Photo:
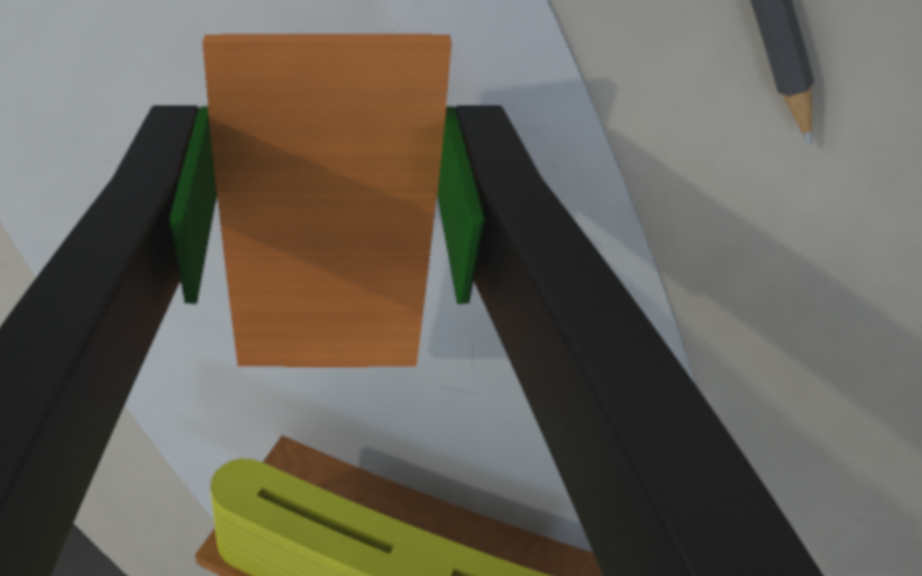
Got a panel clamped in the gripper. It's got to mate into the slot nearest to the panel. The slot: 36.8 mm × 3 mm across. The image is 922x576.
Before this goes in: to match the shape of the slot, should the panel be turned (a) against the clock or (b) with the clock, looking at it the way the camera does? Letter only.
b
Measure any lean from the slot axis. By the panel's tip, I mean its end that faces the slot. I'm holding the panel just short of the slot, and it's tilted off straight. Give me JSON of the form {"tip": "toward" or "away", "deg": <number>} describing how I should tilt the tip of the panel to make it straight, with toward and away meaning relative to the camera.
{"tip": "toward", "deg": 2.9}
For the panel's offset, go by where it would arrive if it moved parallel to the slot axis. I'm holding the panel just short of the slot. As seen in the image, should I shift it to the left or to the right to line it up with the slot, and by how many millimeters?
To the right, 2 mm
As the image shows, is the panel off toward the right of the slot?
No
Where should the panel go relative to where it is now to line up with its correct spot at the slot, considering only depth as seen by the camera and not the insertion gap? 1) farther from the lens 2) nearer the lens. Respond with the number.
2
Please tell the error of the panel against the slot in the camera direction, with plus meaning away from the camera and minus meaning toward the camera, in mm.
+6 mm
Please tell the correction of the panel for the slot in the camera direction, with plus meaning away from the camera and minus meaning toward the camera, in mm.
-6 mm
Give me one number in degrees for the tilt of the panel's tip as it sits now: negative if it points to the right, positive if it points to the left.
-2.6°
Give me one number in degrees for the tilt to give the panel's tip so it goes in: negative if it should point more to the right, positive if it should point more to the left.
+2.6°
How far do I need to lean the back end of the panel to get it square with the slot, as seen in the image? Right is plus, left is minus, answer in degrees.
2.6°
